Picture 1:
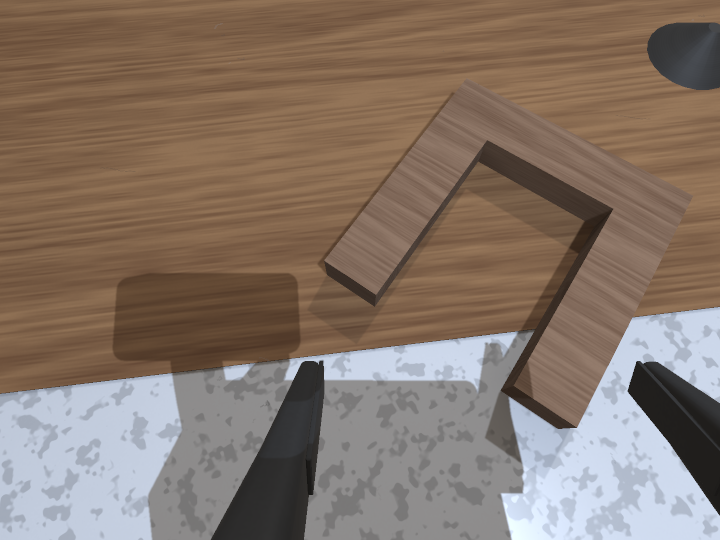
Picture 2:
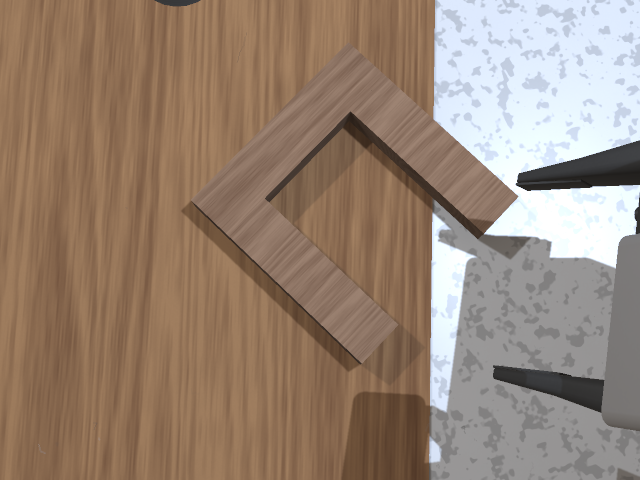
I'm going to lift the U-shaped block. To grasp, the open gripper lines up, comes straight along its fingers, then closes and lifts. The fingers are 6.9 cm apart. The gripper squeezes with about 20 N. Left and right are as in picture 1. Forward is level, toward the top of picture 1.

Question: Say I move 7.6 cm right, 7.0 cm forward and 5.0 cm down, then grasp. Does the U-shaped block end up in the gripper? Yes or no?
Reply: No
